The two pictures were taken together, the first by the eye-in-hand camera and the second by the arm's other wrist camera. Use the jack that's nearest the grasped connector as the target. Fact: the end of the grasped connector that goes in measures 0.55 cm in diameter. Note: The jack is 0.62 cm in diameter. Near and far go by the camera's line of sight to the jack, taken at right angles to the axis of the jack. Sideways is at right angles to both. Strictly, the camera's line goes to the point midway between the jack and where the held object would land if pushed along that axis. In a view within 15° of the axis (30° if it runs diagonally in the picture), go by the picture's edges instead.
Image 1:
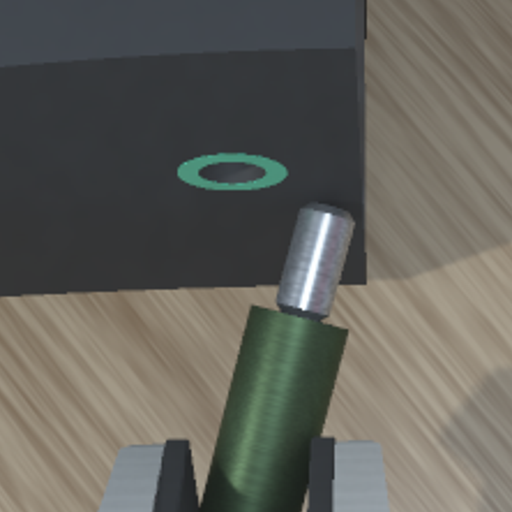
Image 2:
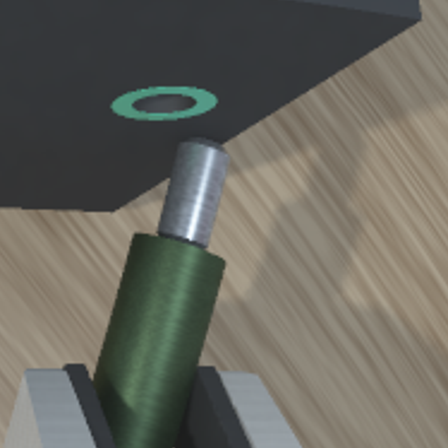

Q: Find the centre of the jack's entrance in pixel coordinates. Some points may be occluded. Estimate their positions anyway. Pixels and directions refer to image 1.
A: [232, 172]
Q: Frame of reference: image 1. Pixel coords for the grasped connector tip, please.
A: [329, 207]
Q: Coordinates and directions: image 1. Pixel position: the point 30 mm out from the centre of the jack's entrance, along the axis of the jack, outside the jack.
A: [229, 505]
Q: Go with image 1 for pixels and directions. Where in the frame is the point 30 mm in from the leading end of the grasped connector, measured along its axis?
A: [251, 505]
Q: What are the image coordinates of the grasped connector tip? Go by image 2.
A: [206, 143]
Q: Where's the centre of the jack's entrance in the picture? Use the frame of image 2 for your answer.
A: [164, 103]
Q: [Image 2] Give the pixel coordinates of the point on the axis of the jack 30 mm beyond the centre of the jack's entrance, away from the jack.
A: [185, 432]
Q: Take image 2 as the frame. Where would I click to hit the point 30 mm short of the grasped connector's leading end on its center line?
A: [127, 431]
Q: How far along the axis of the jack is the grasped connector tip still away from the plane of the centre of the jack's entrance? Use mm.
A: 1 mm
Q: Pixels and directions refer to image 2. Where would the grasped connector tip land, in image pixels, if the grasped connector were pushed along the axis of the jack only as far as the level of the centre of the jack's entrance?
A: [206, 135]
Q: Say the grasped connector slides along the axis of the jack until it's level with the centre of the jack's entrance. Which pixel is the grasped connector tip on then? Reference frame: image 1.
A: [329, 199]
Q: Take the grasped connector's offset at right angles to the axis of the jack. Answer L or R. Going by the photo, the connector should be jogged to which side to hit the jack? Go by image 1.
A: L
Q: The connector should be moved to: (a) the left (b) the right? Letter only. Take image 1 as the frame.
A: a
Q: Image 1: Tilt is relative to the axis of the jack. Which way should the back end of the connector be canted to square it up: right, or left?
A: It should be canted right.
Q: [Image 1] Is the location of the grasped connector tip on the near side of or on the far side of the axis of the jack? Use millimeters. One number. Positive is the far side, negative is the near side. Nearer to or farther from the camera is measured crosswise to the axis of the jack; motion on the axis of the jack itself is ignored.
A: 8
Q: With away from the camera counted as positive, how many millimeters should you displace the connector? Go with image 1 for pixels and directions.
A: -8 mm
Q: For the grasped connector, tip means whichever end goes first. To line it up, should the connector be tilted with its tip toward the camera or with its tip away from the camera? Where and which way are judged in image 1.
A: Tilt it 13° with its tip away from the camera.
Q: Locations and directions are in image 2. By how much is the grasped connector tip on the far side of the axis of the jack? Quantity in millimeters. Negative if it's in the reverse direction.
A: 12
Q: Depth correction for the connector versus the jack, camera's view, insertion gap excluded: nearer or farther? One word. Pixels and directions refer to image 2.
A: nearer
